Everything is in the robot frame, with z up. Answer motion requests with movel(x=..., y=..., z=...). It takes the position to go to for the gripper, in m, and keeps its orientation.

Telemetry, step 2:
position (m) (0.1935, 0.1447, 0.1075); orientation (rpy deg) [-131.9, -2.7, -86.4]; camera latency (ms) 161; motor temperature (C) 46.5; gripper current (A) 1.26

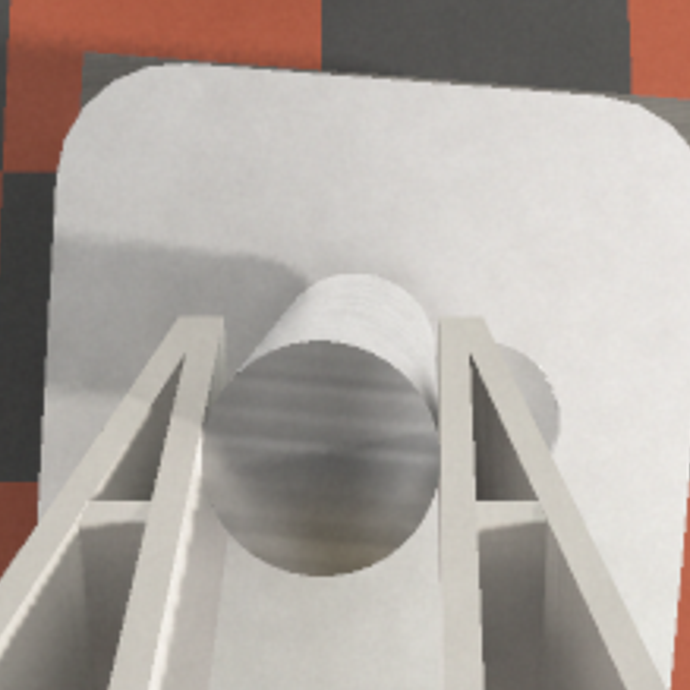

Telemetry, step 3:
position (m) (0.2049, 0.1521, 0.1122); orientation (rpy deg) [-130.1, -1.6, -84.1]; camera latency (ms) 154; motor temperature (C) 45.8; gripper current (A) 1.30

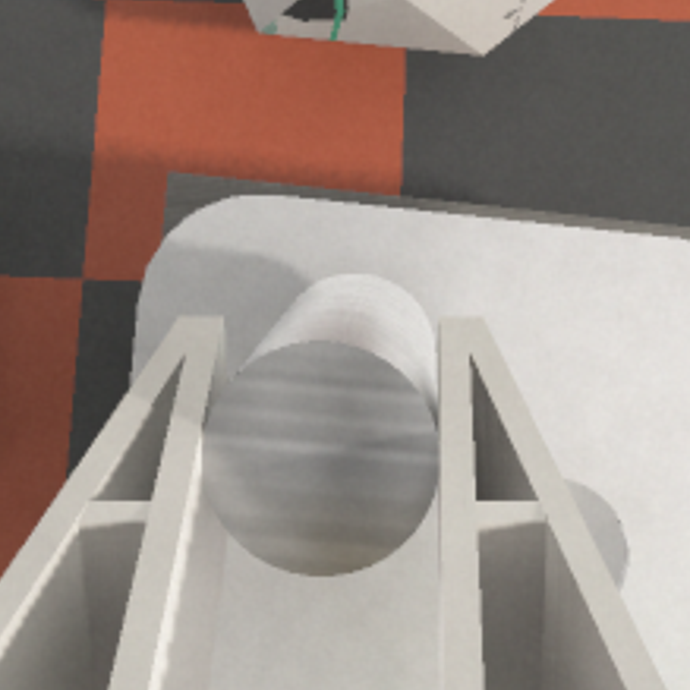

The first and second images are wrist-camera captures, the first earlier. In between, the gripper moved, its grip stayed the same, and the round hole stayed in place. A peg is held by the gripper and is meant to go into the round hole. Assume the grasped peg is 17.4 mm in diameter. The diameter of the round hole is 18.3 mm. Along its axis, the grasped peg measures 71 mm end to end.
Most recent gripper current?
1.30 A

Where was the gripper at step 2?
(0.1935, 0.1447, 0.1075)

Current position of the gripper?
(0.2049, 0.1521, 0.1122)
